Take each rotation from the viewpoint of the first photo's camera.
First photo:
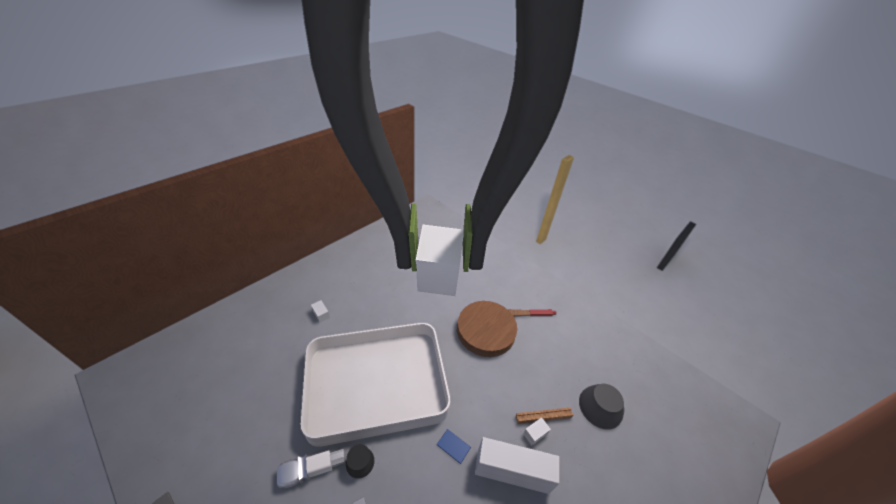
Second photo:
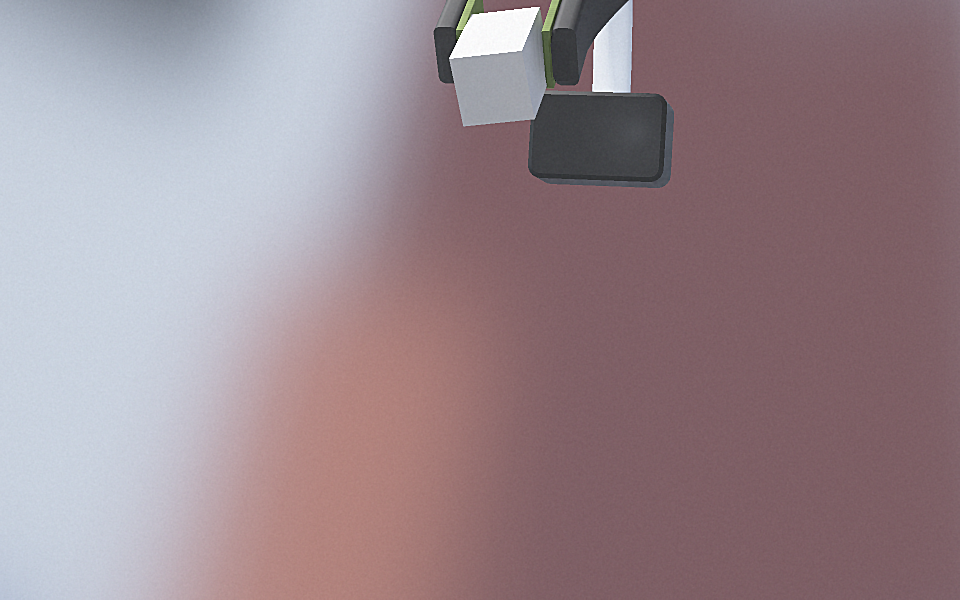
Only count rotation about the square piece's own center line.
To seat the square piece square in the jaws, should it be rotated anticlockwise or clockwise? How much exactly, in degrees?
7.0° anticlockwise

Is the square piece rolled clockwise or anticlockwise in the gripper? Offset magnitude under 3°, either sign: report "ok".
Clockwise

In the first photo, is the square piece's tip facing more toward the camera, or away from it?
Away
